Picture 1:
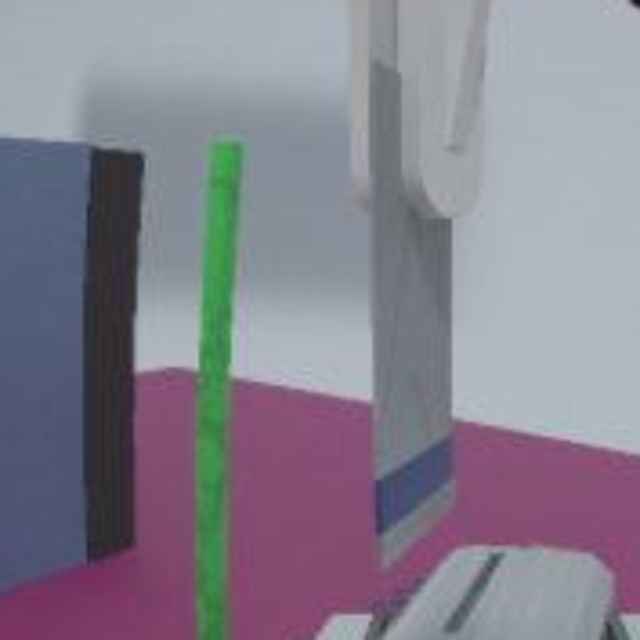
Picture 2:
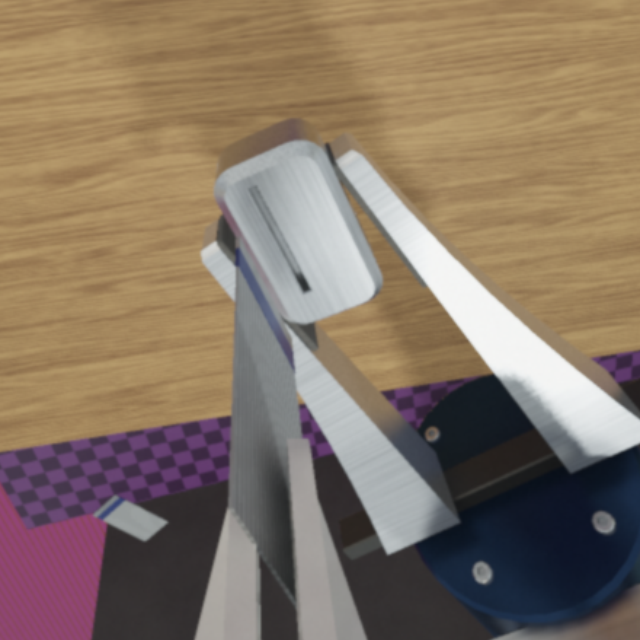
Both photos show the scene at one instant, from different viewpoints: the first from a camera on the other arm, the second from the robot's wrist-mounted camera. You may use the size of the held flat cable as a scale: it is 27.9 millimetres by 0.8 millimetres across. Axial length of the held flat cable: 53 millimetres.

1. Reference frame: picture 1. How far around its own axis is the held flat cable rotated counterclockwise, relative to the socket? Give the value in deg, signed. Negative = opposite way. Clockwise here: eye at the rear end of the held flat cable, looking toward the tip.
-2
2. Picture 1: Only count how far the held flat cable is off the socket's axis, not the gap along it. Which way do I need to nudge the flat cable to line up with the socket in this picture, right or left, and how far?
Right, 6.8 mm
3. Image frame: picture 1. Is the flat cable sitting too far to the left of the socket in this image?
Yes
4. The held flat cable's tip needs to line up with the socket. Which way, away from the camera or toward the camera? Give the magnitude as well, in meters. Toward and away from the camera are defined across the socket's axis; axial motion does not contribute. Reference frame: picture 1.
Away, 0.0026 m
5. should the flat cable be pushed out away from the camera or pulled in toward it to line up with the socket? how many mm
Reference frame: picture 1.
pushed out away from the camera, 2.6 mm
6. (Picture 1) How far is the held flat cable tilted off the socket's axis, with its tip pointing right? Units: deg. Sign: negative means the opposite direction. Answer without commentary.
0
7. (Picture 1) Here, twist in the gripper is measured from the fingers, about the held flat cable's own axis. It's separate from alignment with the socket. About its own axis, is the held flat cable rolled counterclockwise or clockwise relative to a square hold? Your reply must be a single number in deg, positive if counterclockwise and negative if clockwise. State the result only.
+21
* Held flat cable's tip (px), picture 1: x=420, y=534
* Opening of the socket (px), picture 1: x=475, y=587
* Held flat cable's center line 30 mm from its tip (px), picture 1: x=416, y=283
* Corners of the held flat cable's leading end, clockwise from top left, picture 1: x=378, y=568, x=448, y=505, x=454, y=506, x=385, y=569
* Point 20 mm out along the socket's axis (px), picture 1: x=474, y=431
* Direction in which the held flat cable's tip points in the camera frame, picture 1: [0.00, 0.97, 0.23]
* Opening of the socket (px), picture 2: x=280, y=242
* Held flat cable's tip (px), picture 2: x=265, y=289
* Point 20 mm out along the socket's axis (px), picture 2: x=287, y=303
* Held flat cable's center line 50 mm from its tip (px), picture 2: x=278, y=549
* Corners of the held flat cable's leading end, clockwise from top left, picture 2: x=236, y=238, x=240, y=237, x=291, y=336, x=287, y=337
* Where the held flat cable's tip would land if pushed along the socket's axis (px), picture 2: x=264, y=267
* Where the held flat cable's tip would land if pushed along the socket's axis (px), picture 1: x=422, y=595
